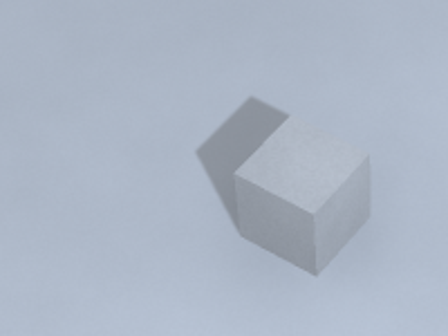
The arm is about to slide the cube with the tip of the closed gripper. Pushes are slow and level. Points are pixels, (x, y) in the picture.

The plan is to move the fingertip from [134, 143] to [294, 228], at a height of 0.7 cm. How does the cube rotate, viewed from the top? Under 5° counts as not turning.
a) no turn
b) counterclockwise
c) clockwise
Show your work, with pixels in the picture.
In the picture, it goes mostly right.
The center of mass is at [304, 195]. Projected to the push's height, it's at [304, 205].
The push's line passes below the center of mass.
Pushing right, below the center of mass, turns it counterclockwise.
Answer: b
